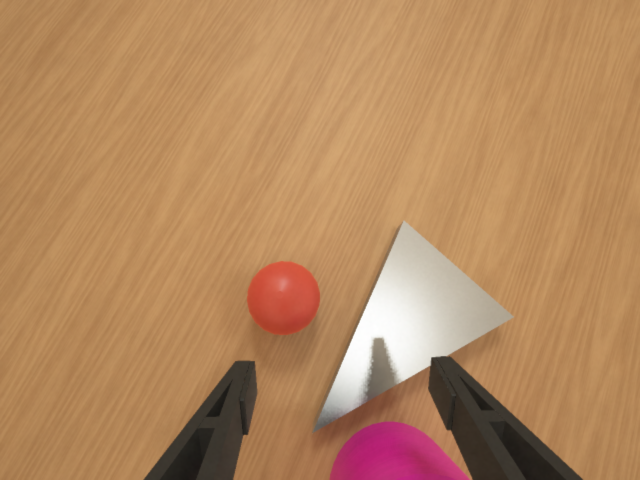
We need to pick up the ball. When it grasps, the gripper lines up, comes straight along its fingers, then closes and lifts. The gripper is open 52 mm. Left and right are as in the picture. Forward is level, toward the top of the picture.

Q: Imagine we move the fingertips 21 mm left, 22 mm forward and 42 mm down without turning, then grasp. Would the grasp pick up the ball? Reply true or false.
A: false
